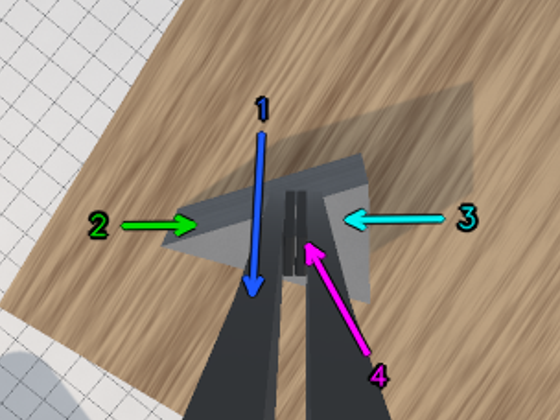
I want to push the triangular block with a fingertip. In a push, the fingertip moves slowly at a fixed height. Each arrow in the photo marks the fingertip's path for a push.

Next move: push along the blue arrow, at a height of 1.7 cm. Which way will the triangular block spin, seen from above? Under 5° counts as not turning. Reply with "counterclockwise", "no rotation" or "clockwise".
counterclockwise
